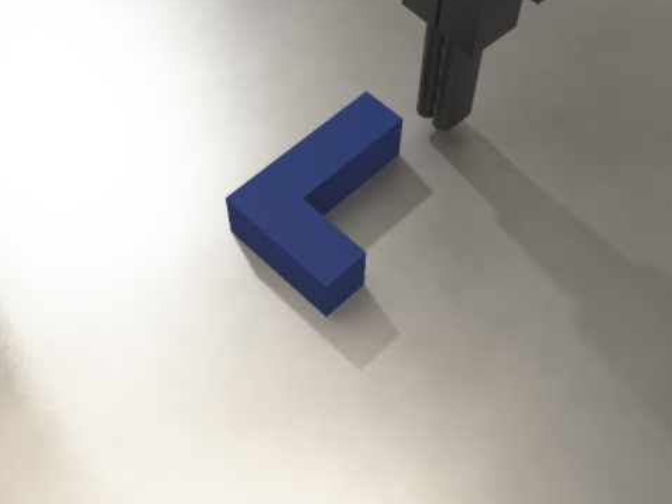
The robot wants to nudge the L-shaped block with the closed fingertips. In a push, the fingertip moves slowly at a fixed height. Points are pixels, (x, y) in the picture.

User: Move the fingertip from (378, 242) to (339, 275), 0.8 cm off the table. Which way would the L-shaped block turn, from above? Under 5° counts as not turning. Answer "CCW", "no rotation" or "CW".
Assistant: CW
